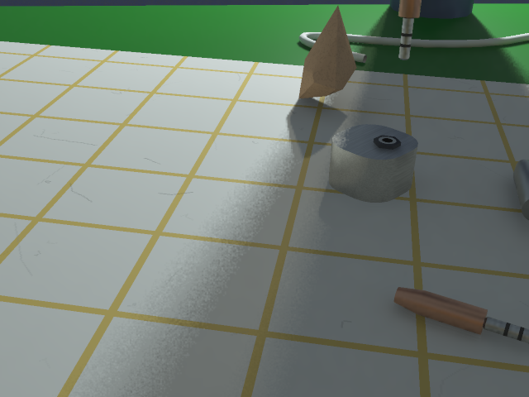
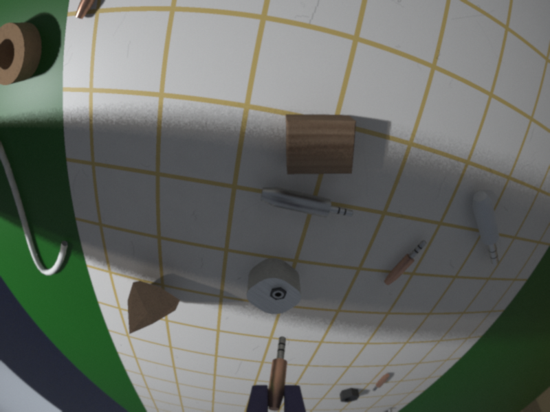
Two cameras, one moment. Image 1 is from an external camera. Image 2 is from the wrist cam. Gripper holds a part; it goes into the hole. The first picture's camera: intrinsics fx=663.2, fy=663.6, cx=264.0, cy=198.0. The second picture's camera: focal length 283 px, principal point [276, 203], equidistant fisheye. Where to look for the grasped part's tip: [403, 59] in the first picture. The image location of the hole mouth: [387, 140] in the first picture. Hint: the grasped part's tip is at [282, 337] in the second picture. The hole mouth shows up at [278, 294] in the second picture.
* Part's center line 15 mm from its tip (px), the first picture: [409, 13]
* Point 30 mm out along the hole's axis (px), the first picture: [398, 59]
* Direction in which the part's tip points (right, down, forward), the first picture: [-0.04, 0.92, 0.39]
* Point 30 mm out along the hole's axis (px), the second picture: [278, 338]
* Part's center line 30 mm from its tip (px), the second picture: [276, 392]
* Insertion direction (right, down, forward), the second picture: [0.00, -0.48, 0.88]
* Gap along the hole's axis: 30.6 mm
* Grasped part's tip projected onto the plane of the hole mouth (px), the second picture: [281, 292]
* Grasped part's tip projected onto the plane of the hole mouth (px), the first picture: [392, 142]

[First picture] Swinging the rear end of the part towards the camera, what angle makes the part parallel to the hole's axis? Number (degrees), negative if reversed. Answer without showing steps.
6

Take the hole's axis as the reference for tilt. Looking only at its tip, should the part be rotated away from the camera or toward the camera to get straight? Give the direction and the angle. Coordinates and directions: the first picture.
Away from the camera, 6°

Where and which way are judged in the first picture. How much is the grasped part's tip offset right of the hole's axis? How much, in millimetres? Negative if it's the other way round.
1.9

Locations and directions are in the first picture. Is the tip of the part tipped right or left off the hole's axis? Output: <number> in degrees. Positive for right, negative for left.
1

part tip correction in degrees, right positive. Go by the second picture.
-6

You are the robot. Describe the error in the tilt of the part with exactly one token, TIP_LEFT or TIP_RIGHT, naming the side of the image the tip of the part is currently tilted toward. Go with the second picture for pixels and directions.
TIP_RIGHT
